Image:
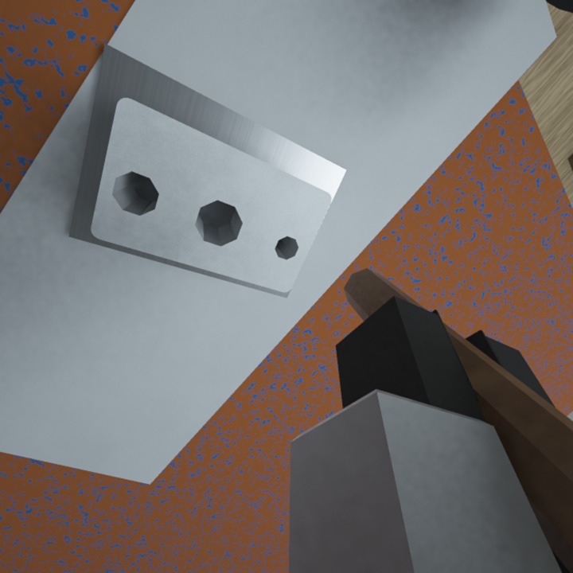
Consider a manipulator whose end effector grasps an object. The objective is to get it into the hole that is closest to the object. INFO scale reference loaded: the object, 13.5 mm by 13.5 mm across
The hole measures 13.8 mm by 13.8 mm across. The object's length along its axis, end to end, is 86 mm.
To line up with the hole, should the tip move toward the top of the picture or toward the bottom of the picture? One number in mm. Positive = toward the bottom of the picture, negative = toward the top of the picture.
10
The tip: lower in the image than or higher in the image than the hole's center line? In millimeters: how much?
10 mm higher
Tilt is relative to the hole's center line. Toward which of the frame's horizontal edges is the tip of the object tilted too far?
Toward the bottom edge
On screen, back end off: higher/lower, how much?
Higher, 2°
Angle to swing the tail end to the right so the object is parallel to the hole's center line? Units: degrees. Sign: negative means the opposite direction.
5
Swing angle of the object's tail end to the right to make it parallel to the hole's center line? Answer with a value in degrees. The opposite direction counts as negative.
5
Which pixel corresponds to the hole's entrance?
(286, 248)
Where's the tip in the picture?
(363, 287)
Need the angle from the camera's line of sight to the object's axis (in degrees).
34
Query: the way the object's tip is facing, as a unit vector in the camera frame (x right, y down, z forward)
[-0.17, -0.38, 0.91]
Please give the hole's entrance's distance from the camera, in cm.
17.2 cm
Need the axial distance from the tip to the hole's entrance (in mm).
78
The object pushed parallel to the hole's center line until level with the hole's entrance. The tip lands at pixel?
(298, 230)
